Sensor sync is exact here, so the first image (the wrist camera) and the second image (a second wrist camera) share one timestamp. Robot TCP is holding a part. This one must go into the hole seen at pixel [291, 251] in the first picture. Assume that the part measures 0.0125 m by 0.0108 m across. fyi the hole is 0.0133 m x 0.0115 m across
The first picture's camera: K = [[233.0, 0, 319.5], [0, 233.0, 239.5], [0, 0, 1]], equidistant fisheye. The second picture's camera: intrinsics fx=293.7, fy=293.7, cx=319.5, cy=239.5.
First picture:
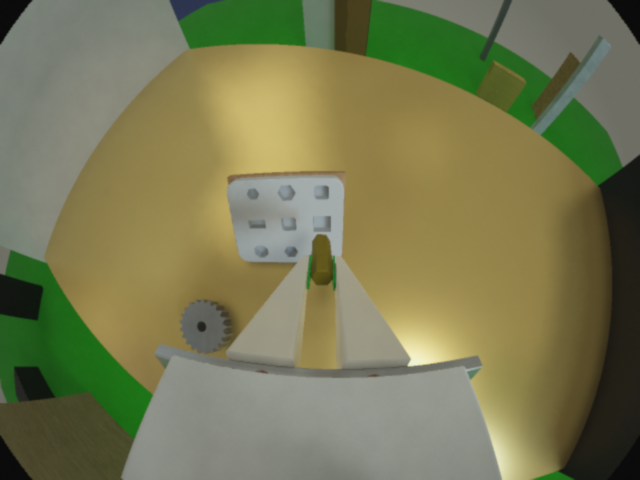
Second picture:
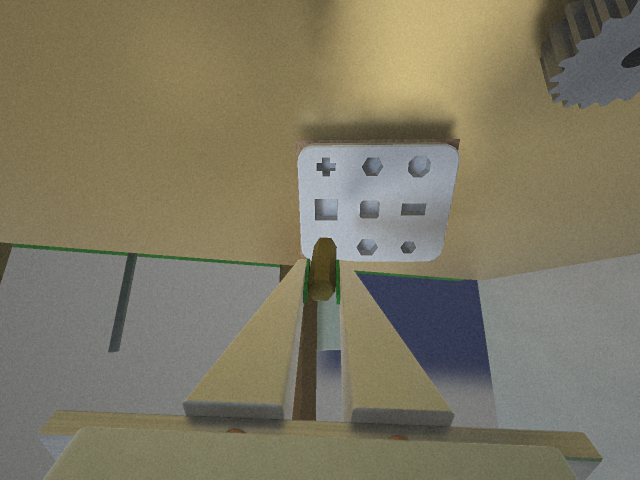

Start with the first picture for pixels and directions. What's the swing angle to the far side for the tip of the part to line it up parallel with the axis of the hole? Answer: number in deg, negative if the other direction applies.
-1
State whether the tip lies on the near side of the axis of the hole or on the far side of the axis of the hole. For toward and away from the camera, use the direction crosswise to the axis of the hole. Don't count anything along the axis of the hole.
near side
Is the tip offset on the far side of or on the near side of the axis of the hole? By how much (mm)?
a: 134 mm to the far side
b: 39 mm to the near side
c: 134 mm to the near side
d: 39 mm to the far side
b
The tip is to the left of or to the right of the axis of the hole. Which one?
right
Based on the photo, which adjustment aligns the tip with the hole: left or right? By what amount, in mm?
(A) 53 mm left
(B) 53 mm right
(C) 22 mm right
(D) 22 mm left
D
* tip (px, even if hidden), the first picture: (321, 240)
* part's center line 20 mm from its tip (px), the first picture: (321, 256)
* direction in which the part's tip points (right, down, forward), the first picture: [-0.01, -0.49, 0.87]
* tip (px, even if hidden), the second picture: (325, 245)
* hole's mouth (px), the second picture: (372, 166)
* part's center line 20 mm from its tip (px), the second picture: (323, 264)
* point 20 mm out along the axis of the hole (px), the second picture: (377, 174)
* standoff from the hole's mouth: 40 mm
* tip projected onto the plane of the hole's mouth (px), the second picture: (326, 218)
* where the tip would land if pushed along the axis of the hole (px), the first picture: (322, 217)
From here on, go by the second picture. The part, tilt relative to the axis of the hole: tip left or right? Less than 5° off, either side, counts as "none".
none
